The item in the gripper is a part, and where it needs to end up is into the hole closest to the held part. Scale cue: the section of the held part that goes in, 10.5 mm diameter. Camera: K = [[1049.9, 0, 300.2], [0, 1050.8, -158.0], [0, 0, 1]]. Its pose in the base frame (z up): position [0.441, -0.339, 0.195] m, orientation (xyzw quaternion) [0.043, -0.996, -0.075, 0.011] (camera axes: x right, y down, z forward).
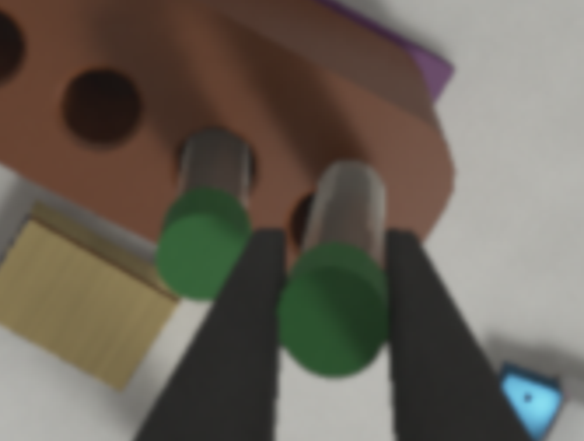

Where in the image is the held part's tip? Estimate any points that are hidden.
[351, 192]

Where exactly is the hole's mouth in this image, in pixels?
[328, 227]

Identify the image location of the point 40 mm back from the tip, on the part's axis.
[336, 298]

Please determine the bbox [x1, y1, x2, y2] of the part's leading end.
[321, 162, 381, 222]

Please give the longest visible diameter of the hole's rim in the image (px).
79 px

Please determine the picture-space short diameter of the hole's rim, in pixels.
74 px

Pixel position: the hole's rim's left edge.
[289, 232]

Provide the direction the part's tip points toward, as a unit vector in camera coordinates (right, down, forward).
[0.09, 0.02, 1.00]

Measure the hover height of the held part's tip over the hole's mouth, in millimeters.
2.3 mm

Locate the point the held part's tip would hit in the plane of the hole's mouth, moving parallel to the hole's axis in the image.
[350, 185]

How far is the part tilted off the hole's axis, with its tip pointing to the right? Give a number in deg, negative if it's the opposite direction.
5.1

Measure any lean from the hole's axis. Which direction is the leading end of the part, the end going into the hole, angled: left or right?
right

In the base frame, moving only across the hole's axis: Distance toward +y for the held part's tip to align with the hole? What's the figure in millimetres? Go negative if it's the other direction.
7.5

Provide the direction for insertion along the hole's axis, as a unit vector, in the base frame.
[0.00, 0.00, -1.00]

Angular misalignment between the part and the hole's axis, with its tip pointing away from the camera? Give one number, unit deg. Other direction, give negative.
10.2

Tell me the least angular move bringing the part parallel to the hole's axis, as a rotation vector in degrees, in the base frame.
[-9, -7, 0]

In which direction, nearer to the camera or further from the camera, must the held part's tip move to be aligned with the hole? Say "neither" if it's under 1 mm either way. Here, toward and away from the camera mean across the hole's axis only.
further

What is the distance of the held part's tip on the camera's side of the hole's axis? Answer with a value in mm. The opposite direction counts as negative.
6.8

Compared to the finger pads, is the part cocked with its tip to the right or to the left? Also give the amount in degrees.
right, 3.4°
